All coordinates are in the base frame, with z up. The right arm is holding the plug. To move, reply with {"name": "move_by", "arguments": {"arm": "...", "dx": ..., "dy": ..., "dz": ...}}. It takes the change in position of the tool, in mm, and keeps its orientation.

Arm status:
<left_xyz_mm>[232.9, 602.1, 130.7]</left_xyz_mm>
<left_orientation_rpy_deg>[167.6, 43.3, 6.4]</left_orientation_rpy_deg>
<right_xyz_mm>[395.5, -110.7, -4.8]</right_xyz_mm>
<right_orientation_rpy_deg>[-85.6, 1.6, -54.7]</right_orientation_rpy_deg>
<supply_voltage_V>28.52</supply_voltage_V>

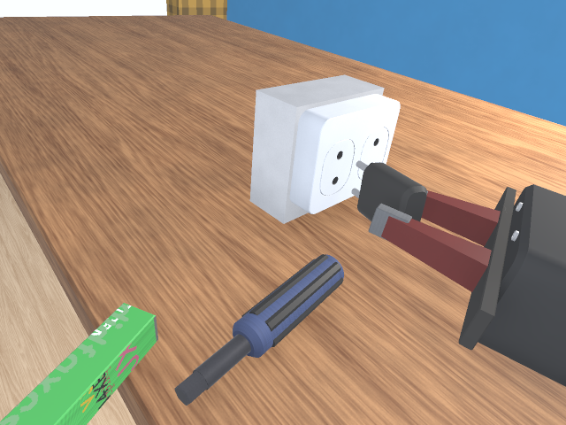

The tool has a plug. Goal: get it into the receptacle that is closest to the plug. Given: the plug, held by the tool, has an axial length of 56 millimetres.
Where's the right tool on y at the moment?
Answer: -110.7 mm

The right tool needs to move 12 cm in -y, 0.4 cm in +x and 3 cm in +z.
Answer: {"name": "move_by", "arguments": {"arm": "right", "dx": 4.0, "dy": -120.0, "dz": 30.0}}
